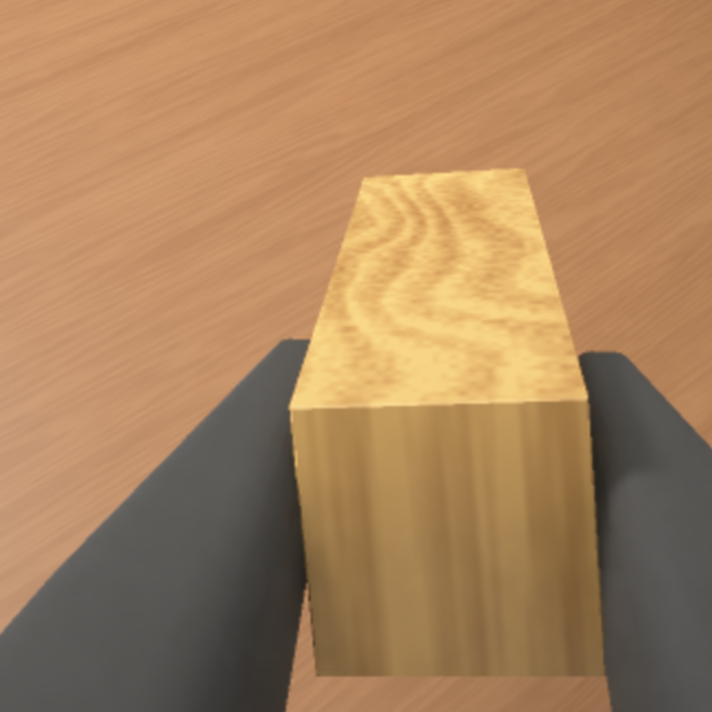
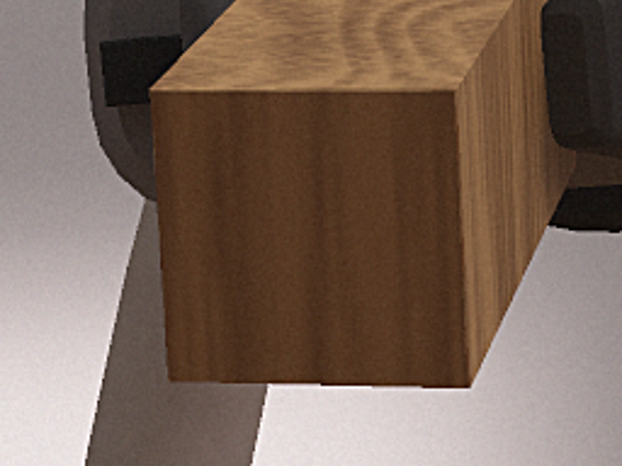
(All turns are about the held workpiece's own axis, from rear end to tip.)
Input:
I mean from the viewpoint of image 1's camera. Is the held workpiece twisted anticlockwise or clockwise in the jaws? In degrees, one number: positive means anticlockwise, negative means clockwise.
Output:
5
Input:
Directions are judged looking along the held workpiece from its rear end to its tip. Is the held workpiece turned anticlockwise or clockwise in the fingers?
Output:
anticlockwise
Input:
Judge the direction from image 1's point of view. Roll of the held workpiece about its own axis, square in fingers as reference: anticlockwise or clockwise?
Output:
anticlockwise
